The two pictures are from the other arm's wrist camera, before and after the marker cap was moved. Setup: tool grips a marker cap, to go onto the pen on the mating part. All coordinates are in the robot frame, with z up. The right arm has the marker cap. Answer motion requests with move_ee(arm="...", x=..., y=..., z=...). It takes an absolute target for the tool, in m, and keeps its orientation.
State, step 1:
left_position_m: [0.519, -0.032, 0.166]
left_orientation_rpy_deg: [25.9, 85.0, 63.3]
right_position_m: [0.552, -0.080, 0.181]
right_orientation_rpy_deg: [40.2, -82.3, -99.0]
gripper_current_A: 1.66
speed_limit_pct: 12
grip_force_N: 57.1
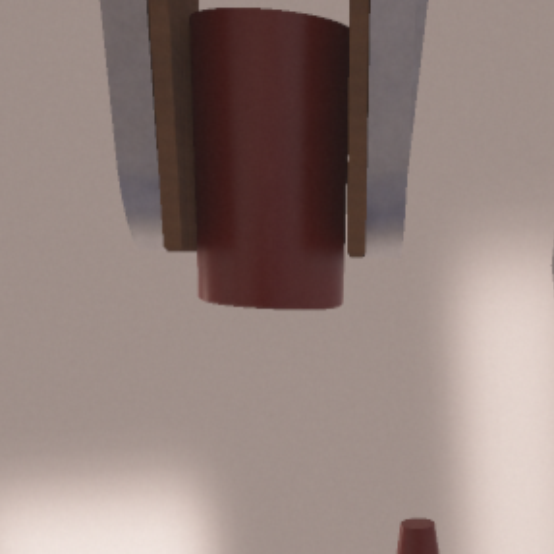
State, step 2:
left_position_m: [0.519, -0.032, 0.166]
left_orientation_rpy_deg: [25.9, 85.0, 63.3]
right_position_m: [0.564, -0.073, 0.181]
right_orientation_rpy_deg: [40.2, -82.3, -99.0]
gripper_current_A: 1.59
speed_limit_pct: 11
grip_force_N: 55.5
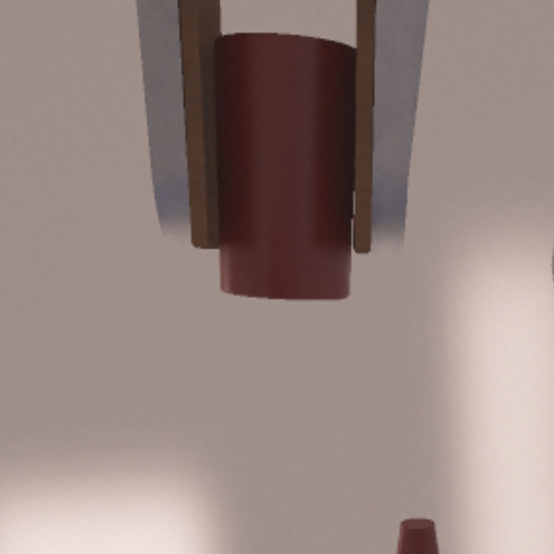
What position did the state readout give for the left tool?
[0.519, -0.032, 0.166]
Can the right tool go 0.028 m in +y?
move_ee(arm="right", x=0.564, y=-0.045, z=0.181)
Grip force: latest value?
55.5 N
